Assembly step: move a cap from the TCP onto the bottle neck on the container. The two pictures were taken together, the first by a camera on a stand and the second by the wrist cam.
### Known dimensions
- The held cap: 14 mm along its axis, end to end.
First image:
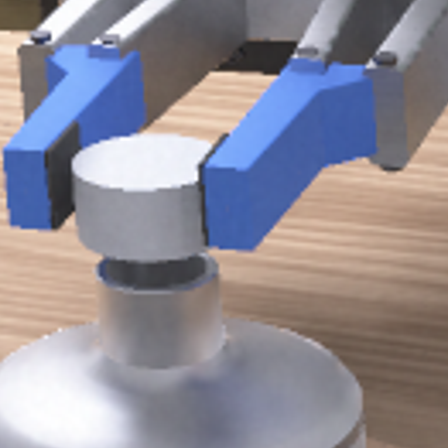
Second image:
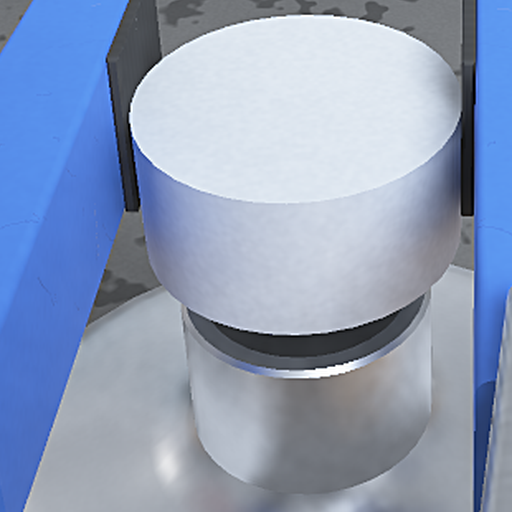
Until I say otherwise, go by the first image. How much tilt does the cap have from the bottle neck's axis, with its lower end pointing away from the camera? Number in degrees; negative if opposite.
0
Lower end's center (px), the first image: (152, 232)
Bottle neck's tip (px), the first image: (156, 266)
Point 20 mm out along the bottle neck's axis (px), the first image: (149, 165)
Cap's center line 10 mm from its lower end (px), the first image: (149, 181)
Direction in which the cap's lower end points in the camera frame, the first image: [0.10, 0.98, 0.19]
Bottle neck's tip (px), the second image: (306, 285)
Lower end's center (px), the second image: (305, 229)
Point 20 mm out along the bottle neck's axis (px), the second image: (294, 107)
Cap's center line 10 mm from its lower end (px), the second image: (299, 139)
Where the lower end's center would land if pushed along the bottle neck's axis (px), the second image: (308, 286)
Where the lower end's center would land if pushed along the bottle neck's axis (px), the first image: (155, 266)
